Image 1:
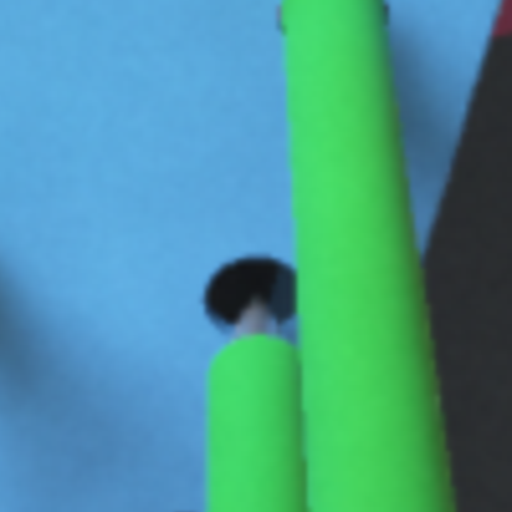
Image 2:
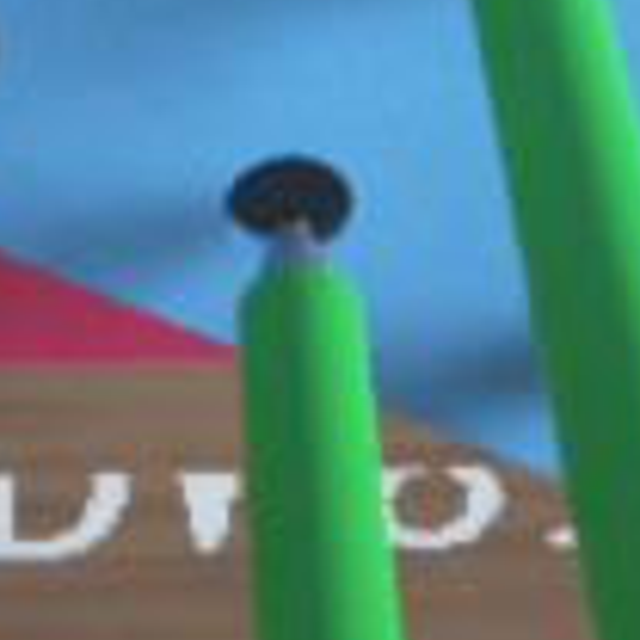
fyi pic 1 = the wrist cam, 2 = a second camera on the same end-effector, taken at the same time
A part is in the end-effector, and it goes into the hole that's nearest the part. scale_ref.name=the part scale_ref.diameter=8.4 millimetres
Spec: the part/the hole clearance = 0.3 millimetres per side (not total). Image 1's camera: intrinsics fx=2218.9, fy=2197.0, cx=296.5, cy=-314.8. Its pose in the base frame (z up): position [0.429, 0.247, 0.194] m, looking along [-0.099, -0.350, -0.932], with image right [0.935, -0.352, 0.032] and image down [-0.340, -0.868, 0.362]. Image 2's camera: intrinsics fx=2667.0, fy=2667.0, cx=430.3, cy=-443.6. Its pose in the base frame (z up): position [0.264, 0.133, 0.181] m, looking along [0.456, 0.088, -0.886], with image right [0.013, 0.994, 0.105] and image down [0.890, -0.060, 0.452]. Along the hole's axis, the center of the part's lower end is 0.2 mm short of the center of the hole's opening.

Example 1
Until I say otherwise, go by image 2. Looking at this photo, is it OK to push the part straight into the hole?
Yes. It's lined up and straight, so slide it straight in.
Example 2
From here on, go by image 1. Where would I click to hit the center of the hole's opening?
(255,299)
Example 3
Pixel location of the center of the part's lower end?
(257,299)
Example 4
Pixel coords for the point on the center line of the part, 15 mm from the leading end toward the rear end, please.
(259,416)
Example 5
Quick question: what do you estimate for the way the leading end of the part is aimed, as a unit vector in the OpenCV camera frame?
[-0.03, -0.36, 0.93]
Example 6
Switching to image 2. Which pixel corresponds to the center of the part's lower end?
(289,209)
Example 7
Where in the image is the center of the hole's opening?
(288,206)
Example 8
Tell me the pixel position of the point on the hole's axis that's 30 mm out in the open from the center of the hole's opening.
(317,541)
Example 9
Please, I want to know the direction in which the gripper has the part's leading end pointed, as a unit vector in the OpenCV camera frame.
[-0.11, -0.45, 0.89]
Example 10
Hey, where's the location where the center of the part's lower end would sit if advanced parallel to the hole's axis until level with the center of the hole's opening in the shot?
(289,207)
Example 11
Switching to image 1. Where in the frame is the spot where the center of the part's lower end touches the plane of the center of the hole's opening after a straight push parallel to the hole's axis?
(257,298)
